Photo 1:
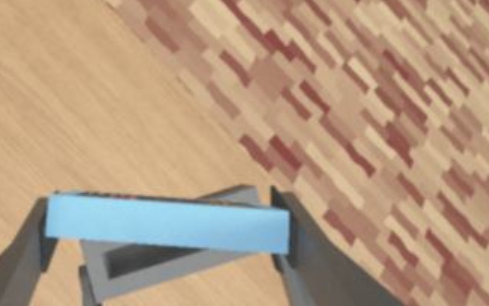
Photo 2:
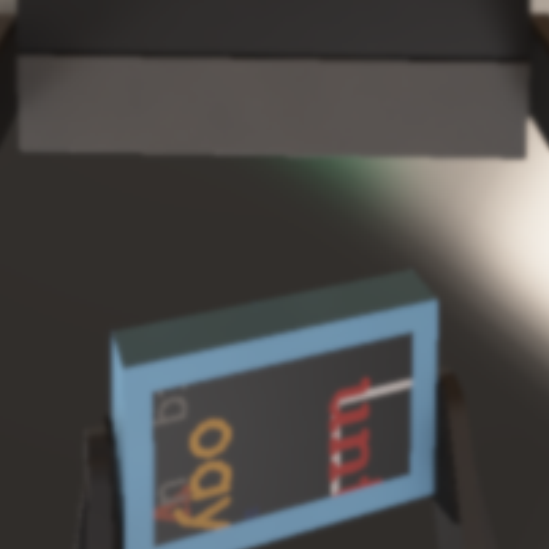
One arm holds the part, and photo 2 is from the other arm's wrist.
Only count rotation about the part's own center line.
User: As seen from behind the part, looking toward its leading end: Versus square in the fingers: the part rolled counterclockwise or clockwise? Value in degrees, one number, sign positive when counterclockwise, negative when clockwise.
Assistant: -5
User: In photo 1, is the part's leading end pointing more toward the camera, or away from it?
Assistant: away
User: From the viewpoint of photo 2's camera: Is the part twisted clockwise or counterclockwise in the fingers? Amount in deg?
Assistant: 5° counterclockwise
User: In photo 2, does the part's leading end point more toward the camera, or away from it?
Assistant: toward
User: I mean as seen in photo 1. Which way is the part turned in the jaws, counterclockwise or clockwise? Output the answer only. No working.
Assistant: clockwise
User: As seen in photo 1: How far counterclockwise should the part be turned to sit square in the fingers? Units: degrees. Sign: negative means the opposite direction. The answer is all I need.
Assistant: 5
